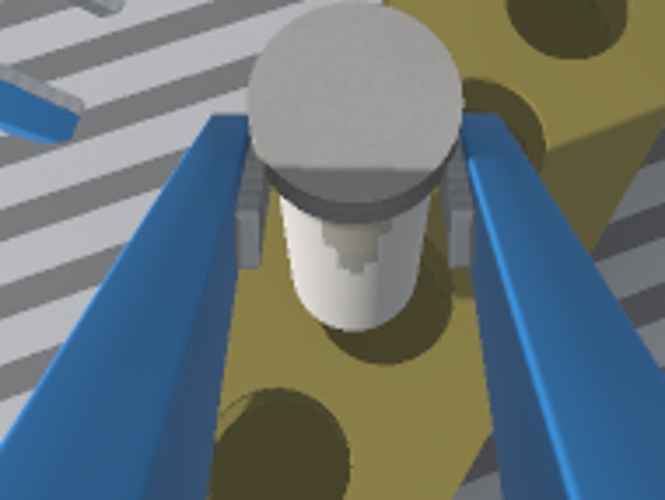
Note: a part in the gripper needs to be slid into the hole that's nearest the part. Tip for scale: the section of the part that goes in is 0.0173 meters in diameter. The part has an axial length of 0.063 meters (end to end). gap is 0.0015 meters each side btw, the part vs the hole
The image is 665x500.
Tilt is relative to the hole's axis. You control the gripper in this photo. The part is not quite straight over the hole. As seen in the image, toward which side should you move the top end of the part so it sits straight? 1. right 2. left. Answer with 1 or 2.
1

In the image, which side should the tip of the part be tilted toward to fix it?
Left

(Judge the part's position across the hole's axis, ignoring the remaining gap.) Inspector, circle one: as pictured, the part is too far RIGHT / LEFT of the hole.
Left

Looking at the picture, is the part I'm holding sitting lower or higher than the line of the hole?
higher

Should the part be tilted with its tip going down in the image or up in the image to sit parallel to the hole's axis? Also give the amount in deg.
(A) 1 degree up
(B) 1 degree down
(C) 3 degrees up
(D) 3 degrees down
C

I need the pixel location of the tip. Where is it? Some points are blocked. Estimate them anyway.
[355, 269]

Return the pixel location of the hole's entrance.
[384, 292]

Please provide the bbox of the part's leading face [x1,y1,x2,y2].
[298, 215, 410, 325]

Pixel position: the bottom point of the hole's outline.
[384, 365]

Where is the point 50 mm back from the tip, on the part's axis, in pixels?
[355, 145]

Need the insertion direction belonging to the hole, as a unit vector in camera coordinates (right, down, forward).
[-0.06, 0.41, 0.91]

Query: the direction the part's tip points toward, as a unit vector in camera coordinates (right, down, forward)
[-0.03, 0.45, 0.89]

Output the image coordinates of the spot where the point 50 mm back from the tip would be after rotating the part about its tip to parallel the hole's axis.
[367, 165]

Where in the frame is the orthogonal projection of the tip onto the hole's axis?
[387, 280]

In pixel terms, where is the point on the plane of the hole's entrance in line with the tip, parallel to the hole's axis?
[353, 281]

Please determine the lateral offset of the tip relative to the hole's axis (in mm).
4.8 mm
